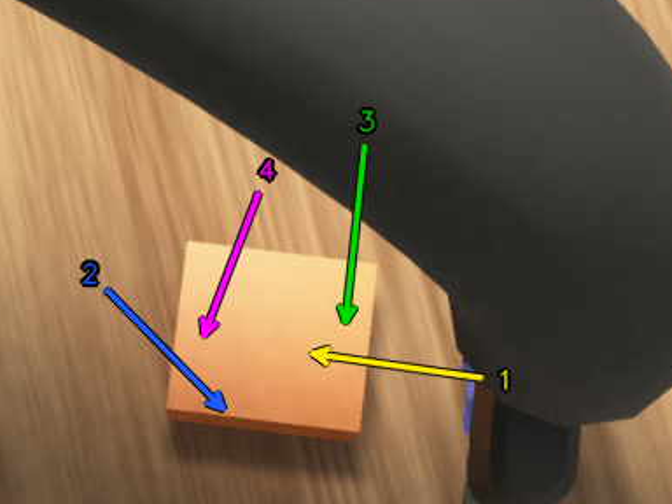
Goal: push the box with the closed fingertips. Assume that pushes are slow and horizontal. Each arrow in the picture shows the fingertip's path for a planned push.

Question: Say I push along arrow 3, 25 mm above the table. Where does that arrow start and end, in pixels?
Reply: From (364, 146) to (345, 321)

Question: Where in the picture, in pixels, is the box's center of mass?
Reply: (270, 342)

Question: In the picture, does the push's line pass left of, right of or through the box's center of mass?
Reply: Right of it

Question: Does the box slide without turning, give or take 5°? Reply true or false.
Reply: false
